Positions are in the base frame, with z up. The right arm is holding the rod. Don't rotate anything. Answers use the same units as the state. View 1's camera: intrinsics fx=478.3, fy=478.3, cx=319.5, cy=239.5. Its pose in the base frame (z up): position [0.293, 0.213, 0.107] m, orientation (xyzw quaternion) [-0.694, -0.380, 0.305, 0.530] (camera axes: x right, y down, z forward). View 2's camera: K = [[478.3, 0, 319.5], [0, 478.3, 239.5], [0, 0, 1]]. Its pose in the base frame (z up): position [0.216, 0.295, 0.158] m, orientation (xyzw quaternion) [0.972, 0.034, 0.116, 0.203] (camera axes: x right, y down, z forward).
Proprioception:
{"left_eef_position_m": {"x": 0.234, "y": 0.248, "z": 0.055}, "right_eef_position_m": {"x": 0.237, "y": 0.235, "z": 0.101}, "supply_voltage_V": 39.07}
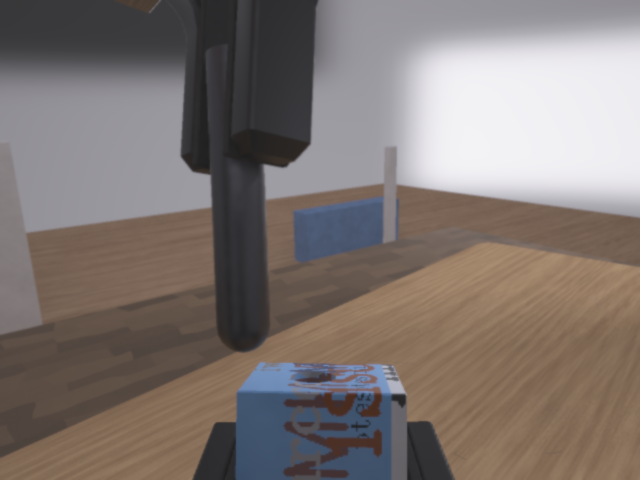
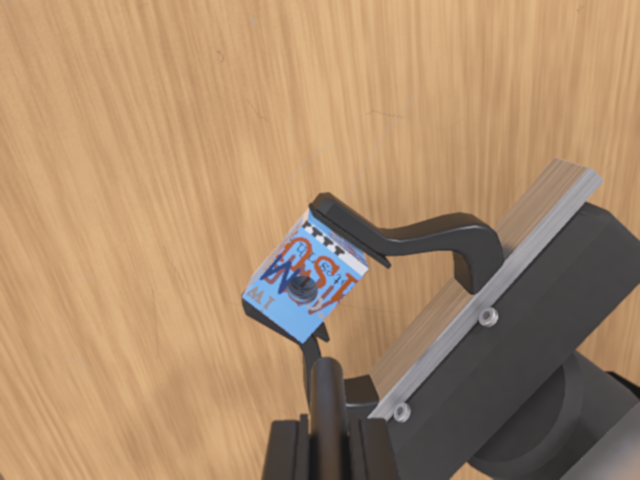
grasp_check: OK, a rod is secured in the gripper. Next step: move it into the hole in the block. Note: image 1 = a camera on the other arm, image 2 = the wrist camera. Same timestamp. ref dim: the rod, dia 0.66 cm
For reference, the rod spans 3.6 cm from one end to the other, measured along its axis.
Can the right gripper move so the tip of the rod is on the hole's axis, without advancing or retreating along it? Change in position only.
{"x": -0.006, "y": 0.013, "z": -0.004}

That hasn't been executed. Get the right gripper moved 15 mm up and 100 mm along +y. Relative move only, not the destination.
{"x": 0.000, "y": 0.100, "z": 0.015}
